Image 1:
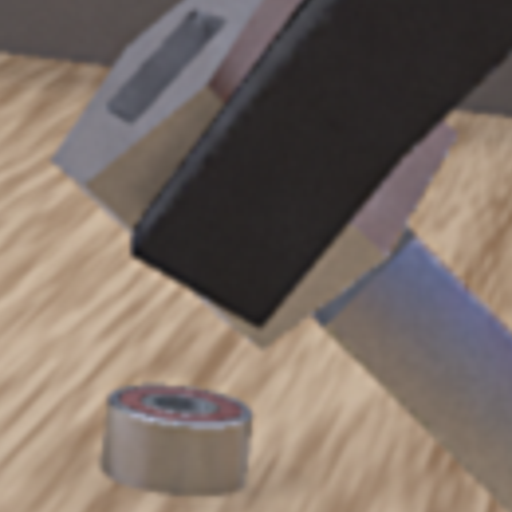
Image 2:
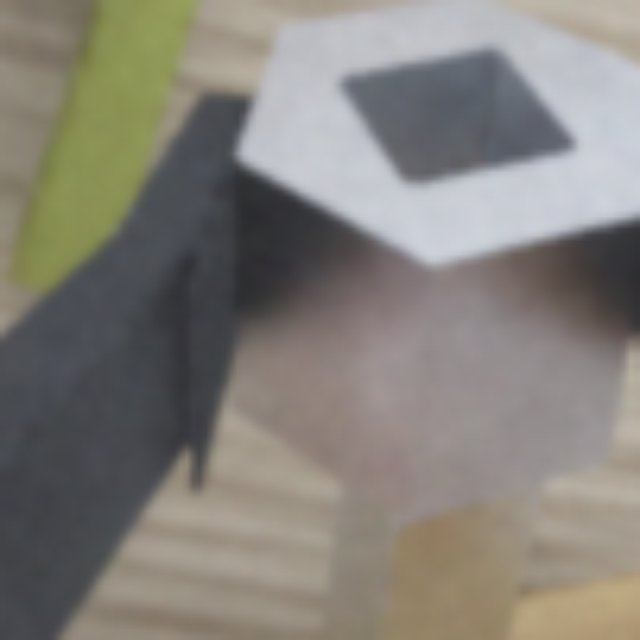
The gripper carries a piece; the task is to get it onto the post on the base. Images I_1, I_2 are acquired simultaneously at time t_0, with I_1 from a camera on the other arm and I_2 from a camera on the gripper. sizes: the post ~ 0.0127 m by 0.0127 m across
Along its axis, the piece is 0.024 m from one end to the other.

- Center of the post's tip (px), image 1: (356, 267)
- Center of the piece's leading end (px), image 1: (337, 229)
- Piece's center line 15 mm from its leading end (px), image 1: (227, 125)
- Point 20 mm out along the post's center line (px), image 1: (213, 125)
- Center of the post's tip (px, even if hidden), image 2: (453, 388)
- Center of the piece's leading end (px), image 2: (429, 361)
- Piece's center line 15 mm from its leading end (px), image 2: (445, 208)
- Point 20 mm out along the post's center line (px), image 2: (486, 192)
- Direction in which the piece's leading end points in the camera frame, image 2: [-0.06, 0.87, 0.49]
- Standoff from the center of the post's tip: 4.9 mm
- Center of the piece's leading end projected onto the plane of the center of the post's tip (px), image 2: (422, 407)
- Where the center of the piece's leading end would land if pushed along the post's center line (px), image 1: (372, 264)
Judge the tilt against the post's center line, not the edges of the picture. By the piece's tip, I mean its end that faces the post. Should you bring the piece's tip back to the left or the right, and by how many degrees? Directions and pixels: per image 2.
The left, 2.3°
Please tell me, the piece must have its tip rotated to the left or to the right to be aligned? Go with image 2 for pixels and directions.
To the left.
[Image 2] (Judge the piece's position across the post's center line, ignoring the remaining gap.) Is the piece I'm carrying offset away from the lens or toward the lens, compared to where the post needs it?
It's offset toward the lens.
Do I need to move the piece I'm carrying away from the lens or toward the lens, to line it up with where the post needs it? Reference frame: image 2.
I need to move it away from the lens.
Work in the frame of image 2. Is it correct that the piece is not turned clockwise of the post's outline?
Yes
